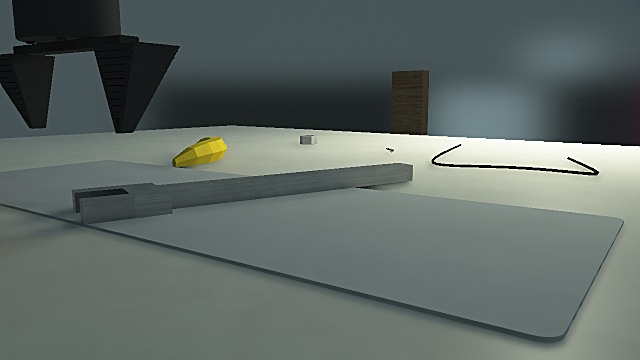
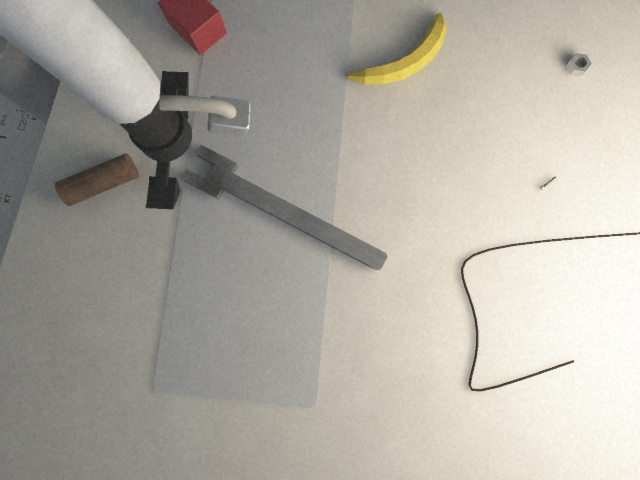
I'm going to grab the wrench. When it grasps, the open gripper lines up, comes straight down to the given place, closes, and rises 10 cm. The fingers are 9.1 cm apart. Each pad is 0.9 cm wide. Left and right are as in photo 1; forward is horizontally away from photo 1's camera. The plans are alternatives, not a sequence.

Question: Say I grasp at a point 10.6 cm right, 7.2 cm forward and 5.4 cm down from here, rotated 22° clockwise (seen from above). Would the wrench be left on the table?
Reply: No.

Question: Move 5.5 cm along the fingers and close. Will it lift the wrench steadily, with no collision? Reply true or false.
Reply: false

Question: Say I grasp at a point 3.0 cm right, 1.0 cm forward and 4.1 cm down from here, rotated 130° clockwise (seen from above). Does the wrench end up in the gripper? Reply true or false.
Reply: false

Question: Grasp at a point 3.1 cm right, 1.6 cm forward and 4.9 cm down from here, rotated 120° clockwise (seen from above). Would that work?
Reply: No

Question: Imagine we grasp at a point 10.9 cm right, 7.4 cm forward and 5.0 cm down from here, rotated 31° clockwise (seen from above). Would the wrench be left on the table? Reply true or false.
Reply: false

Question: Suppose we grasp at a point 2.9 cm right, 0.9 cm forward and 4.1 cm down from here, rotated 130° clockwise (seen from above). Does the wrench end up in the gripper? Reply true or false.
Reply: false

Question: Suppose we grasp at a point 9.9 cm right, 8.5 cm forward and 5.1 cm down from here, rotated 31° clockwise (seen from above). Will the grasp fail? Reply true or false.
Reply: false

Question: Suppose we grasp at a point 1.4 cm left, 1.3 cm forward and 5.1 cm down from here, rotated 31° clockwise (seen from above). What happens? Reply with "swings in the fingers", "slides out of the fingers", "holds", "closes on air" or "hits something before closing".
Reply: swings in the fingers

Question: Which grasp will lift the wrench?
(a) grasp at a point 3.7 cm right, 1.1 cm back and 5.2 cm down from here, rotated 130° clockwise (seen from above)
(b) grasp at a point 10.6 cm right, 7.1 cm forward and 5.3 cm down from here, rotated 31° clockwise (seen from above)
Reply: (b)

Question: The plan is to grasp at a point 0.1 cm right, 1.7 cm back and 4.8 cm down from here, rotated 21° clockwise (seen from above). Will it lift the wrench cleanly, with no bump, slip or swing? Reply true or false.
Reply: false

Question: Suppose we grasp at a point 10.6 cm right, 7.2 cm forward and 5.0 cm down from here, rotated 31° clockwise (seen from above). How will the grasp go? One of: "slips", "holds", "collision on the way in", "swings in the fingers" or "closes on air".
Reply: holds
